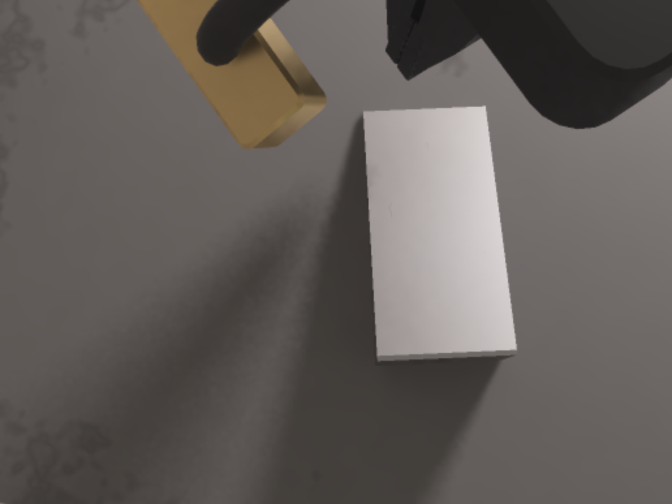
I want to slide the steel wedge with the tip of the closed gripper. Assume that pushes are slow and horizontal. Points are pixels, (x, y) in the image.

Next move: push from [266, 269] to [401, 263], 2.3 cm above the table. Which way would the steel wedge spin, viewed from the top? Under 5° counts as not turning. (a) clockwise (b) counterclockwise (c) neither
c
